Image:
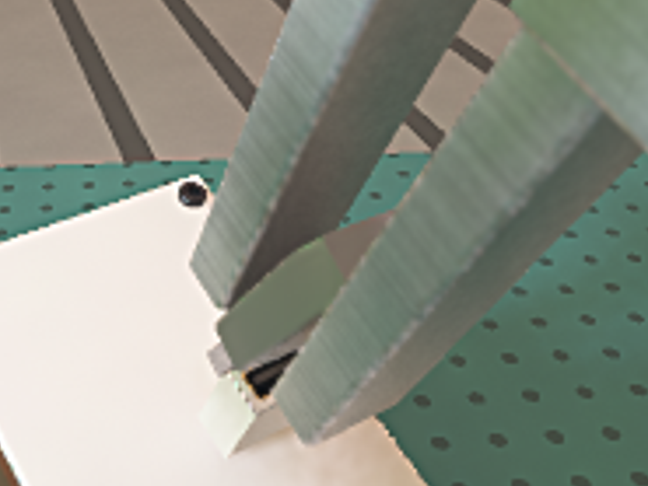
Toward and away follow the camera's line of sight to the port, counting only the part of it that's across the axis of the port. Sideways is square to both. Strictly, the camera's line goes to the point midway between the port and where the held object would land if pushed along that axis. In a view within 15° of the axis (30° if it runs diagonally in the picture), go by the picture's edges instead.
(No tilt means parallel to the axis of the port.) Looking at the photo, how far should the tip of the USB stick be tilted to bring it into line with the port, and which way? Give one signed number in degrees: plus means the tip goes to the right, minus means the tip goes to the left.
11.0°

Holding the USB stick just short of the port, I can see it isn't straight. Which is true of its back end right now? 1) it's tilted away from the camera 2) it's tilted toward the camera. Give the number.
2

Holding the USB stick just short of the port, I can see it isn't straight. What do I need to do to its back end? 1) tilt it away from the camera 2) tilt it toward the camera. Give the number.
1

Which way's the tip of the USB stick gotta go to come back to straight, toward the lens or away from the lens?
Toward

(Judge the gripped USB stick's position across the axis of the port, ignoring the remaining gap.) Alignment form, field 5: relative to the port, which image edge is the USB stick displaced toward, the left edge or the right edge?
Left edge

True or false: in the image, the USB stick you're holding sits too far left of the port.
True

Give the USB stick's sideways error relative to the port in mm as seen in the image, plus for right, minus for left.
-7.1 mm

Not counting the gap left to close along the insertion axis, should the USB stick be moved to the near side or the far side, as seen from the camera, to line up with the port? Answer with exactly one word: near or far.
far

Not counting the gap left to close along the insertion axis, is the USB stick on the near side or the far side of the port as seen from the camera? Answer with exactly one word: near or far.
near
